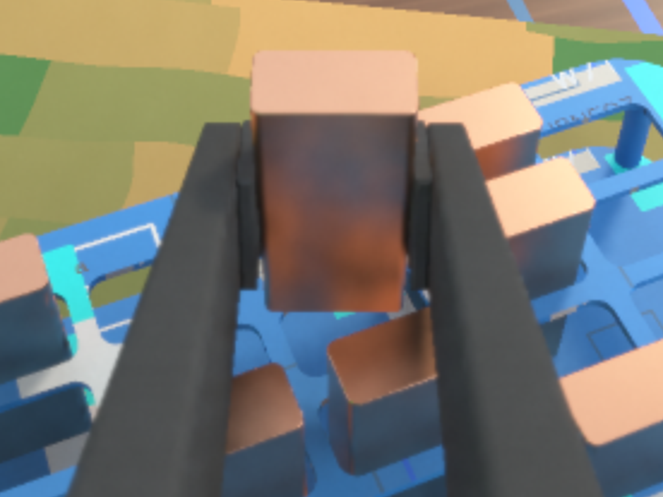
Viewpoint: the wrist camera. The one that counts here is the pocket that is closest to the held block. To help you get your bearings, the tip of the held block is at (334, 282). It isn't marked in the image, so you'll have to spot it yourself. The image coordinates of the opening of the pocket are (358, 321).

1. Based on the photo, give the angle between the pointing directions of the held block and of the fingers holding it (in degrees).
70 degrees
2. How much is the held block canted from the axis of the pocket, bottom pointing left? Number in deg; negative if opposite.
0
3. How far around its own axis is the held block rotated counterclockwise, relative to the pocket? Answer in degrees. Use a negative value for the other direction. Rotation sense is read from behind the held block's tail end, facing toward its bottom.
-22
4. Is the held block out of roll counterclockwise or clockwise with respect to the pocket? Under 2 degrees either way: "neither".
clockwise
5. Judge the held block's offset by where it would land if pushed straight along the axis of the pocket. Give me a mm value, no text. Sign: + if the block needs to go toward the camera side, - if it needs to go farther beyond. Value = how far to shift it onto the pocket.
-2
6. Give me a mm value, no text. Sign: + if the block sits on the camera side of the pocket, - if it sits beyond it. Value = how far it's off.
2
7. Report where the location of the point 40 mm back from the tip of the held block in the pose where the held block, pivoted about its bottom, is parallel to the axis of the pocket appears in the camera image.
(332, 92)
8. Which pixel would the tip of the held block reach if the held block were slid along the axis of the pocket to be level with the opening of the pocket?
(334, 331)
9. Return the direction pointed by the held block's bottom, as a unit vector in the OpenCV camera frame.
[0.00, 0.69, 0.73]
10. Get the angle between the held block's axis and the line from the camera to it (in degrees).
32 degrees
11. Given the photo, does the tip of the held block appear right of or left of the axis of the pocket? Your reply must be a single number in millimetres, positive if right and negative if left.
-3
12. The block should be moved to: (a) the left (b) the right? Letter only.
b
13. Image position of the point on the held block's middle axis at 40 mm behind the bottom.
(334, 92)
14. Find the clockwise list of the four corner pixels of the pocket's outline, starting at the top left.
(274, 311), (409, 265), (443, 332), (304, 382)
